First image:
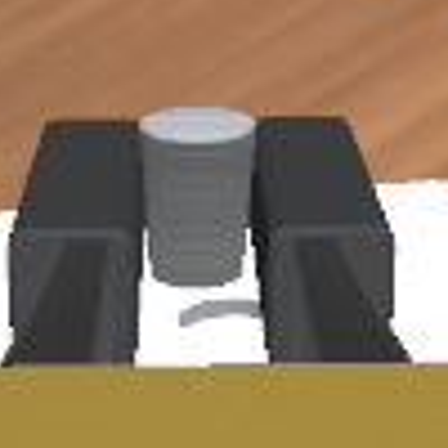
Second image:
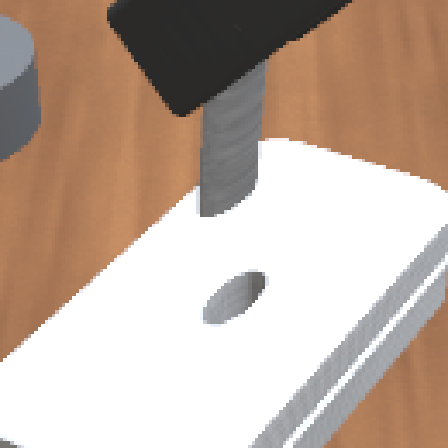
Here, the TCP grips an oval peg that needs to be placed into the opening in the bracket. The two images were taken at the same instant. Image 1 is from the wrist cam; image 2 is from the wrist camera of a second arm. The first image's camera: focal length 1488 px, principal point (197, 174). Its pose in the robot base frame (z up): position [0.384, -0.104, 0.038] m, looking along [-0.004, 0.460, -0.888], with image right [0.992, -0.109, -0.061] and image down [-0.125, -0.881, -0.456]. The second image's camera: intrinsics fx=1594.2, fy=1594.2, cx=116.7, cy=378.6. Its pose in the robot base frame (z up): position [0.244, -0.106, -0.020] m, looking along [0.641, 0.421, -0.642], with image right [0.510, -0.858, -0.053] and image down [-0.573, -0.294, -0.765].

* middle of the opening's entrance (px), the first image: (225, 317)
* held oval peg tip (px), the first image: (196, 273)
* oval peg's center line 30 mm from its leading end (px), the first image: (197, 163)
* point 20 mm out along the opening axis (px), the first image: (217, 253)
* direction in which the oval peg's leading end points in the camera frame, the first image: [0.00, 0.43, 0.90]
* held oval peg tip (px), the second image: (227, 197)
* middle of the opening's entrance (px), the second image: (234, 297)
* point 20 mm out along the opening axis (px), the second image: (233, 160)
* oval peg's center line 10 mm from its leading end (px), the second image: (232, 121)
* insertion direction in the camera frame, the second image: [0.05, 0.76, 0.64]
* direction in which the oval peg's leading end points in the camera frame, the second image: [-0.01, 0.79, 0.62]
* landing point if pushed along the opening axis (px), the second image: (228, 311)
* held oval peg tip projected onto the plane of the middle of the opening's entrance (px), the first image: (204, 324)
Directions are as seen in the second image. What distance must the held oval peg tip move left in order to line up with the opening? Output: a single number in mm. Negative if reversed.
-0.7
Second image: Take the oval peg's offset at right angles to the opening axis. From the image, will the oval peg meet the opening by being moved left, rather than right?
No
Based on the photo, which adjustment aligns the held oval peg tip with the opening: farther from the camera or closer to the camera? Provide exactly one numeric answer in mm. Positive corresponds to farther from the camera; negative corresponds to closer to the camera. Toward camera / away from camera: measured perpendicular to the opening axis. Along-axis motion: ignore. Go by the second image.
2.7
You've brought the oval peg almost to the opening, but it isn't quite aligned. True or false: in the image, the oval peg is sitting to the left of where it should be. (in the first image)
True
